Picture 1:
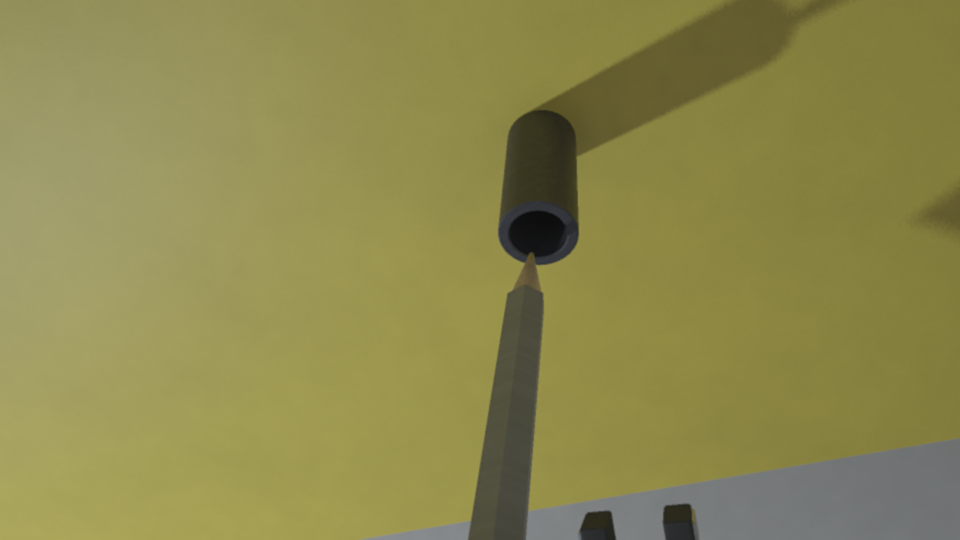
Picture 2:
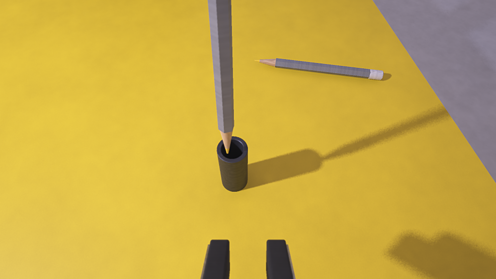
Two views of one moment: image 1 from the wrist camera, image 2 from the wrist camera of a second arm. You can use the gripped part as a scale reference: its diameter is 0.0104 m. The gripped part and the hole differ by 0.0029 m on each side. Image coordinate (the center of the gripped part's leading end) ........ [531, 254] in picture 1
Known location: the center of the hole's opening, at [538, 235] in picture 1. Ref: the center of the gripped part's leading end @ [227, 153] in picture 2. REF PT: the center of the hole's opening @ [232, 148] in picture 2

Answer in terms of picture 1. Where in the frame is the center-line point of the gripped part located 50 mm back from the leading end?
[518, 364]
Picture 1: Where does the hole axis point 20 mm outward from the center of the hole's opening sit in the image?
[536, 282]
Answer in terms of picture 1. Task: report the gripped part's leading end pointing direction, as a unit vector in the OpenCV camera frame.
[0.12, -0.51, 0.86]
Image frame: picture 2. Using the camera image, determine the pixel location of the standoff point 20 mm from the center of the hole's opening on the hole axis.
[231, 132]
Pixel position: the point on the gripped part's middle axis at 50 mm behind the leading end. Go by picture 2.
[224, 94]
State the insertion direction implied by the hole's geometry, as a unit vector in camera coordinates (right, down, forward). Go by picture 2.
[-0.01, 0.56, 0.83]
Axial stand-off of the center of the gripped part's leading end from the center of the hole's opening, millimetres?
1.9 mm
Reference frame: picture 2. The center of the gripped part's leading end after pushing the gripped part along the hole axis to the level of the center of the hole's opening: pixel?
[227, 154]
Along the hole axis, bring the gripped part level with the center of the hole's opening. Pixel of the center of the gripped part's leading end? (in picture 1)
[531, 249]
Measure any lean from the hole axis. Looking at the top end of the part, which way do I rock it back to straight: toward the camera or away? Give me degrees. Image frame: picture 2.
Toward the camera, 10°
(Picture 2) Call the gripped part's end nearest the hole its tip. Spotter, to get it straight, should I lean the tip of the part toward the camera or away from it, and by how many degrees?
Away from the camera, 10°
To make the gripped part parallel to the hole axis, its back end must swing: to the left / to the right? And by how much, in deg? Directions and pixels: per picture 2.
Left, 2°
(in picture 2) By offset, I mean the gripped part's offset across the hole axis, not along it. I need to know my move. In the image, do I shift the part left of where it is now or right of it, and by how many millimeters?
Right of it, 3.5 mm
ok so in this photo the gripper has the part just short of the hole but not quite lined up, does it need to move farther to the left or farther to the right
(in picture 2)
farther to the right
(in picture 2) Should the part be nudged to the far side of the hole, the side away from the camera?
Yes
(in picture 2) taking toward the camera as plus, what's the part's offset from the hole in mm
+4.2 mm
